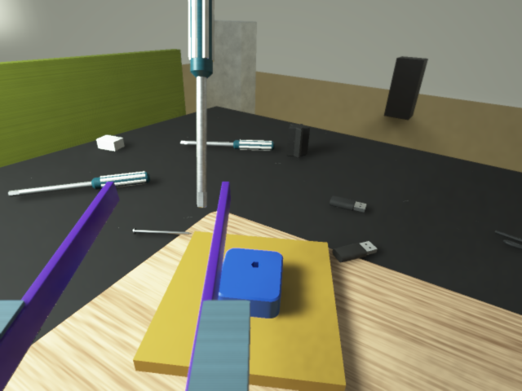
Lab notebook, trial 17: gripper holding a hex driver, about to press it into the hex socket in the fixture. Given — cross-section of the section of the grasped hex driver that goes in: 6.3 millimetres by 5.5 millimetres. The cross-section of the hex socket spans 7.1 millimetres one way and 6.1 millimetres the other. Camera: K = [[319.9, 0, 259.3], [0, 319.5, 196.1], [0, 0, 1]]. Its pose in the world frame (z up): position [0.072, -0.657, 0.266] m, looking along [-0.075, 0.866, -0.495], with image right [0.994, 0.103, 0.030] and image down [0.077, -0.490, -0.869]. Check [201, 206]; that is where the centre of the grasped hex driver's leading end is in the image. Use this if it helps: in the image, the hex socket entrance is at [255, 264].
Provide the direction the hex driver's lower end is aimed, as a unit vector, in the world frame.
[0.04, -0.36, -0.93]
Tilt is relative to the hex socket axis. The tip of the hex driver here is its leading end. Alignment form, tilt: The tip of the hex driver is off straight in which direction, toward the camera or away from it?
The tip is off straight by 21.1° toward the camera.
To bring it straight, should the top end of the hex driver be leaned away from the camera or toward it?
Lean it 21.1 degrees toward the camera.
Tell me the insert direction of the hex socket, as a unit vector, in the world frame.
[0.00, 0.00, -1.00]
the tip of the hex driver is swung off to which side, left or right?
left
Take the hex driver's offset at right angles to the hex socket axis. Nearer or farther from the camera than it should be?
farther
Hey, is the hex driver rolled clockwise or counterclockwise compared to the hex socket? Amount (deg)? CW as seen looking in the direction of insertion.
Hard to tell from this view: probably between 34.0° clockwise and 5.0° counterclockwise. A closer look or another angle would help.
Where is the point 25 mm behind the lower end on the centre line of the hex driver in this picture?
[201, 168]
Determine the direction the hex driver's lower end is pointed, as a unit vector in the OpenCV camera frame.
[-0.03, 0.99, 0.15]
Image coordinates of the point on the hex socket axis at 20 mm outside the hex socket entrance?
[256, 242]
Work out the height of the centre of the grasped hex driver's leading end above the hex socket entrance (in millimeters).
45.4 mm
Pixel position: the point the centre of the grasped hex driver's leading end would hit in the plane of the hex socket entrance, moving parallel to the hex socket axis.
[205, 260]
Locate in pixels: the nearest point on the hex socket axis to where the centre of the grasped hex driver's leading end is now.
[257, 210]
